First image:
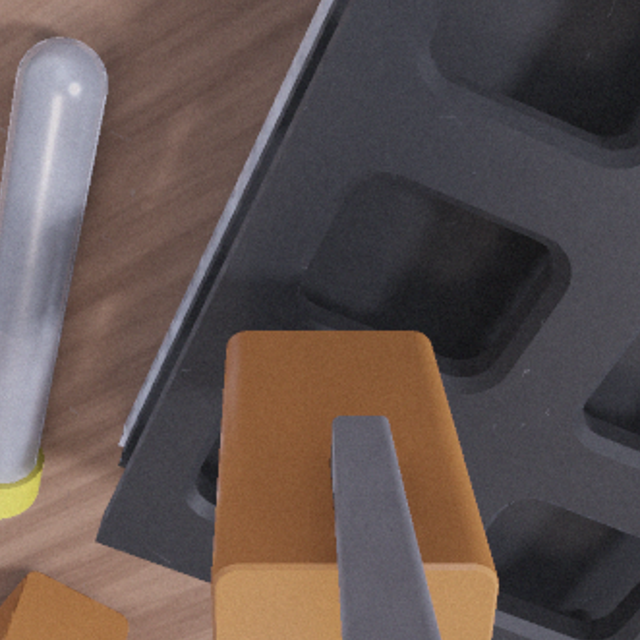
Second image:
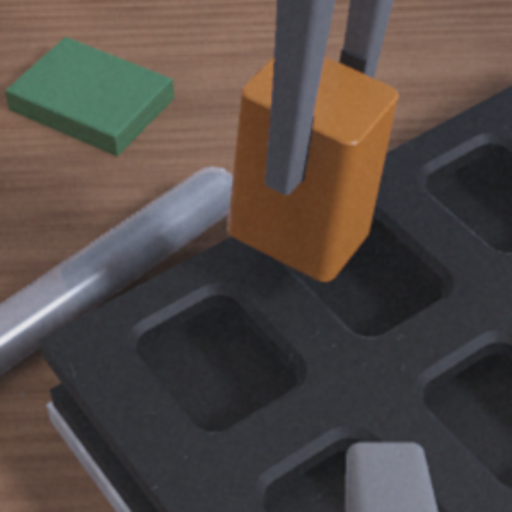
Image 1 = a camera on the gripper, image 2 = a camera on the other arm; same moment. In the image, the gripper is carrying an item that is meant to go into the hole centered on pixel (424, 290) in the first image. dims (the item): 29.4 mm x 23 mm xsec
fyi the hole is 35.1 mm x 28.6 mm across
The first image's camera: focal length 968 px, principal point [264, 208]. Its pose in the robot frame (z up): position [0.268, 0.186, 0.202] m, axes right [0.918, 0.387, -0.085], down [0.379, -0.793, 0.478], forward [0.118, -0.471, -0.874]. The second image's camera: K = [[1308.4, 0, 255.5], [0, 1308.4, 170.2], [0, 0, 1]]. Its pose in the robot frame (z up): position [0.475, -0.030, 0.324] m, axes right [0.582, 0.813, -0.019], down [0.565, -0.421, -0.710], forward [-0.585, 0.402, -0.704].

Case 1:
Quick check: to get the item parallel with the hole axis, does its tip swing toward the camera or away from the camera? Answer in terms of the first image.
Toward
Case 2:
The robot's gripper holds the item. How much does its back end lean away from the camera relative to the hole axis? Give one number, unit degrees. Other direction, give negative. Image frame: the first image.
-3
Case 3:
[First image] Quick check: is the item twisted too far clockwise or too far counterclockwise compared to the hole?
counterclockwise
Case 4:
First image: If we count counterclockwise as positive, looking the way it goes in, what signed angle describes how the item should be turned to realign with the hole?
-23°
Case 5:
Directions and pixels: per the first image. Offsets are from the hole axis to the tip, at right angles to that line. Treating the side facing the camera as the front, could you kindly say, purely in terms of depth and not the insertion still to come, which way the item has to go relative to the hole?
Toward the front
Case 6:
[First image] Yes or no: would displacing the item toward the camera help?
Yes
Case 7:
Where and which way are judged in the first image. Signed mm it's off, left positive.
15.0 mm
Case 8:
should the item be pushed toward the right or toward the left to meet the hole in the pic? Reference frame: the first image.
toward the right
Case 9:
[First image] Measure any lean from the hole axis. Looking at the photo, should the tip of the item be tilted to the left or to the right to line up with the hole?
To the right.
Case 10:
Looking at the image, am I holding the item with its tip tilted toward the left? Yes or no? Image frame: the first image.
Yes
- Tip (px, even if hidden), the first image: [327, 395]
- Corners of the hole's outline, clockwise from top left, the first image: [361, 172], [572, 261], [479, 395], [284, 317]
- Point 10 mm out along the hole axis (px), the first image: [428, 327]
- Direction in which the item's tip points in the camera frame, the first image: [0.00, -0.42, 0.91]
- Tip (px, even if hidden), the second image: [298, 230]
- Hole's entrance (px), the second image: [366, 268]
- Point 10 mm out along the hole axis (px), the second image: [367, 241]
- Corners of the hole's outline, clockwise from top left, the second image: [279, 251], [366, 203], [455, 285], [365, 339]
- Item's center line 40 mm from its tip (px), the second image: [318, 107]
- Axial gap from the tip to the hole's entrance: 1.50 cm
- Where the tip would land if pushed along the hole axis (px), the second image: [297, 271]
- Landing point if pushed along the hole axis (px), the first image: [329, 335]
